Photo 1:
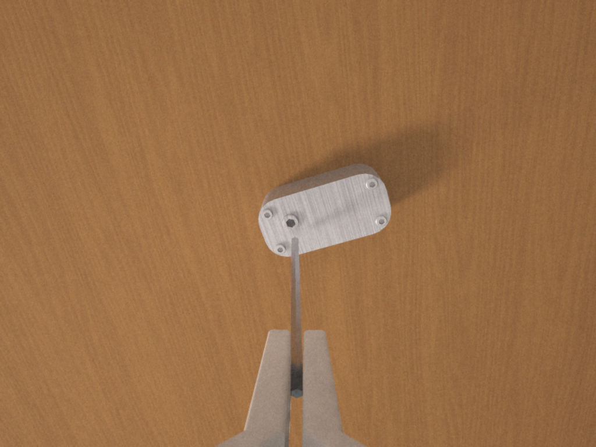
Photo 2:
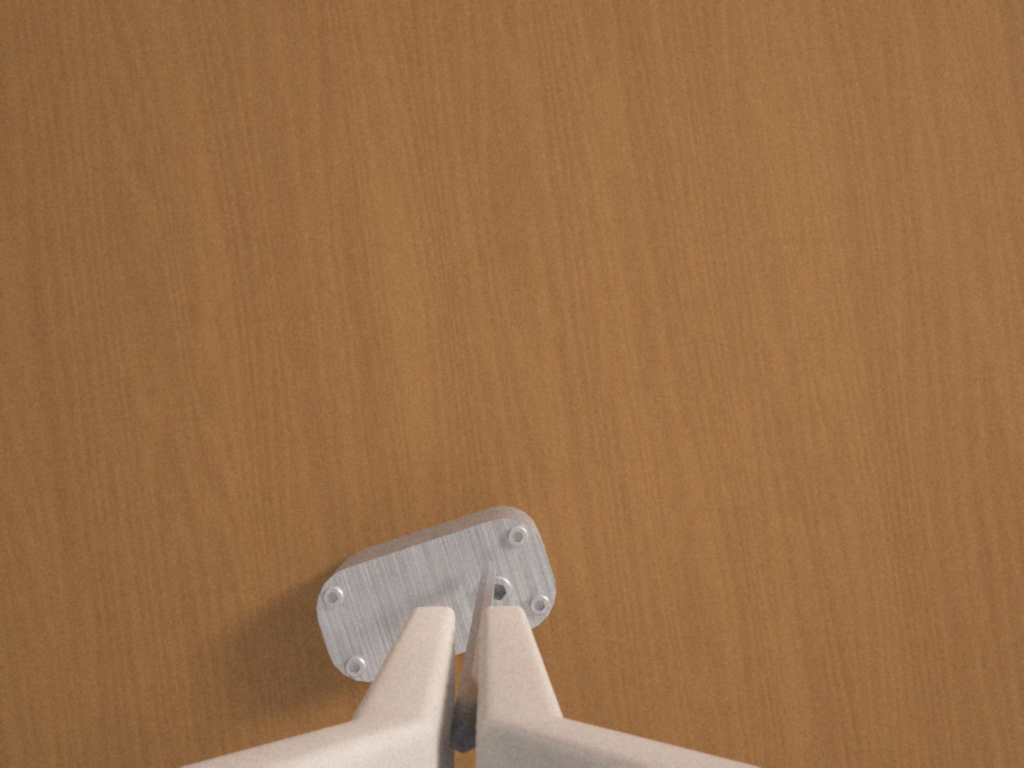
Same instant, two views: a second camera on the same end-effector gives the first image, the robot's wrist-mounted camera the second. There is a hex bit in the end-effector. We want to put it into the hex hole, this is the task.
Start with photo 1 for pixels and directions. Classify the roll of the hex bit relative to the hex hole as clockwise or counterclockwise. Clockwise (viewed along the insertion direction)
Clockwise

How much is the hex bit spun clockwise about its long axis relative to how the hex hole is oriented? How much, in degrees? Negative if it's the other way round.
+18

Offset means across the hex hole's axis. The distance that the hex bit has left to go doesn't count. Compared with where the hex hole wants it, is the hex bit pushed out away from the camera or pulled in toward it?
Pushed out

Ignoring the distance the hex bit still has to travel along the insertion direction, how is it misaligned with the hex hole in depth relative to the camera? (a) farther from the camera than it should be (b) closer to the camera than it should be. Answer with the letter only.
a

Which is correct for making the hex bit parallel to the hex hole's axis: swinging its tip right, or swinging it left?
Right

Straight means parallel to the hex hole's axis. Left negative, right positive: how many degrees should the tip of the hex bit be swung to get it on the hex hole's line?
2°

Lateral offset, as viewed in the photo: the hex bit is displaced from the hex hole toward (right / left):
Right

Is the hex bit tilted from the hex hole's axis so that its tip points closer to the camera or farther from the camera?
Closer

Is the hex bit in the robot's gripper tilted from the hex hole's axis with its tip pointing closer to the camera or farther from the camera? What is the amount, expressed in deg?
Closer, 2°
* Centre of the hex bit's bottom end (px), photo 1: (294, 240)
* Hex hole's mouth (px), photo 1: (290, 223)
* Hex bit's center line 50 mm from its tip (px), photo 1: (295, 310)
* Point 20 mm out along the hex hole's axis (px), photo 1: (288, 242)
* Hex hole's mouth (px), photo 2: (497, 592)
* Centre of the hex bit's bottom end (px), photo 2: (489, 567)
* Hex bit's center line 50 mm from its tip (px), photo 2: (478, 639)
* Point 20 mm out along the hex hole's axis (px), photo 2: (498, 620)
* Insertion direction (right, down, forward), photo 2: [-0.04, 0.02, 1.00]
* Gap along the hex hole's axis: 0.3 cm
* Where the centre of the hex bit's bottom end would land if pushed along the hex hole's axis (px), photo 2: (489, 564)
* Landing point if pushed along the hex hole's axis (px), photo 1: (295, 237)

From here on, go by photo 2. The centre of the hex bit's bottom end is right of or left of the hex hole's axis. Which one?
Left

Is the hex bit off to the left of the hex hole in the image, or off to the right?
It's off to the left.

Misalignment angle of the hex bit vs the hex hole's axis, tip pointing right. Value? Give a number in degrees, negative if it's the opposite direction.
+2

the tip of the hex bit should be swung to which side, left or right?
left
